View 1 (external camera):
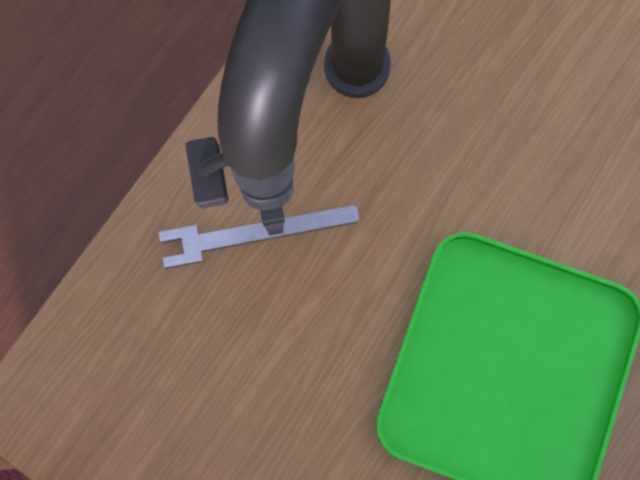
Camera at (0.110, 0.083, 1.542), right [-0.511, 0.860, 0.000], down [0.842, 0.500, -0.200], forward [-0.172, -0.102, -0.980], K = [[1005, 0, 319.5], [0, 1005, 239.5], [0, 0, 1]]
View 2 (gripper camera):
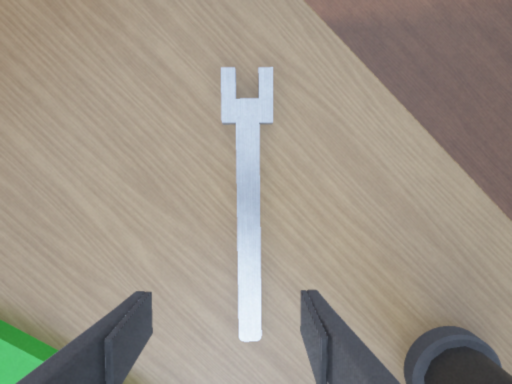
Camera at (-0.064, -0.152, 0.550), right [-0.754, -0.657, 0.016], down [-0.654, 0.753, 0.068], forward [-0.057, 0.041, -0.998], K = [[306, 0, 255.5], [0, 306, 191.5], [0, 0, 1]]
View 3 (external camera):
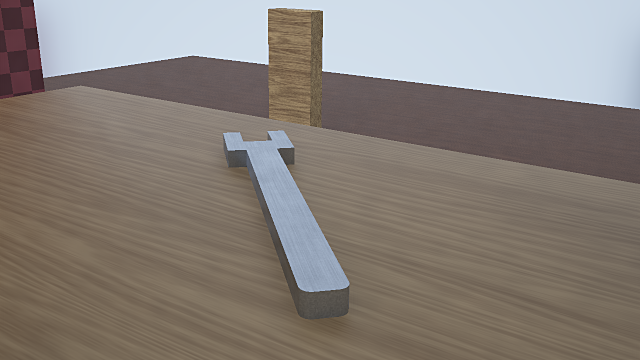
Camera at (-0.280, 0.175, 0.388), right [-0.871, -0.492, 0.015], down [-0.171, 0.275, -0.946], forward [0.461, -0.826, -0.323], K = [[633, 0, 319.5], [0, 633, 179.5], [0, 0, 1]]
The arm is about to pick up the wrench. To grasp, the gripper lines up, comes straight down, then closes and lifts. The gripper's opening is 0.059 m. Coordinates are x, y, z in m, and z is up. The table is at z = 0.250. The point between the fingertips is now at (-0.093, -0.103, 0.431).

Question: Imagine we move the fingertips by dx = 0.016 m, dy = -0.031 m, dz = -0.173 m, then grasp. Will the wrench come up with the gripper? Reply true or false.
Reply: true

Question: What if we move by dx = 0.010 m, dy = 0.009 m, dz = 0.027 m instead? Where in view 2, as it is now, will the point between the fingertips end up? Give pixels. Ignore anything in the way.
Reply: (177, 351)

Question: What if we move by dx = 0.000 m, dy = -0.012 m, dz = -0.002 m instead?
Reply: (246, 288)

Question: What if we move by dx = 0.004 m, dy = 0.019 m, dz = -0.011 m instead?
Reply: (194, 325)

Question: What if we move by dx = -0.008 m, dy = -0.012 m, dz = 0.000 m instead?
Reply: (261, 303)

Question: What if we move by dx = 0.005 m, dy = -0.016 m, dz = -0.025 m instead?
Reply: (245, 256)

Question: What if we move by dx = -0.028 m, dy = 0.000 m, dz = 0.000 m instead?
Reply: (278, 354)

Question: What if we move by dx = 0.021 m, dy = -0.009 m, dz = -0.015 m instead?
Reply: (206, 250)
